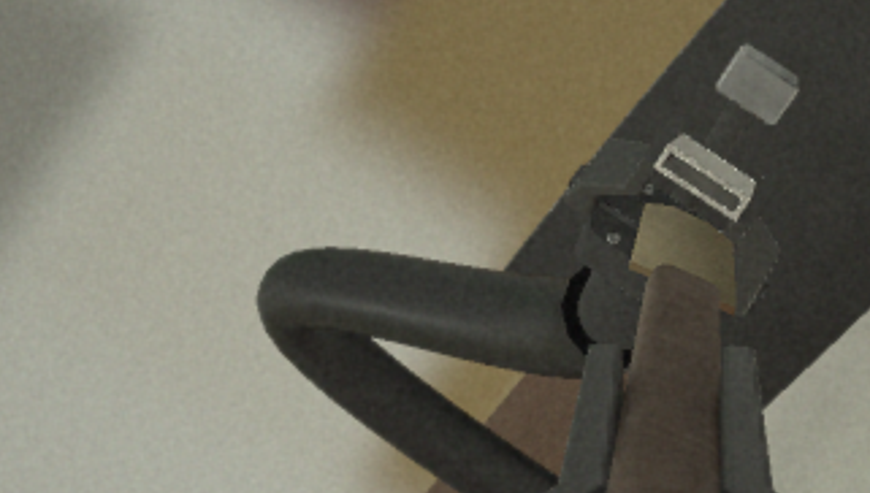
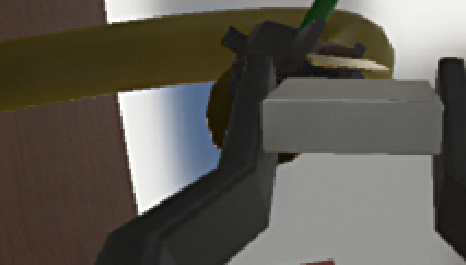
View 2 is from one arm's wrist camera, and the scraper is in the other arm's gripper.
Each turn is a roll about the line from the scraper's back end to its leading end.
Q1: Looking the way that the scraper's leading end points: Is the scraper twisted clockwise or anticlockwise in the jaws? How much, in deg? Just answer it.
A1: 25° clockwise
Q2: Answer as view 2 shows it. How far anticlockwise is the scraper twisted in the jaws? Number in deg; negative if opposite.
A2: 25
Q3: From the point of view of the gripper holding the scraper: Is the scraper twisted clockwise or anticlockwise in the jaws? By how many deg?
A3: 25° clockwise
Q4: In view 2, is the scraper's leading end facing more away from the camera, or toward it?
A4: toward
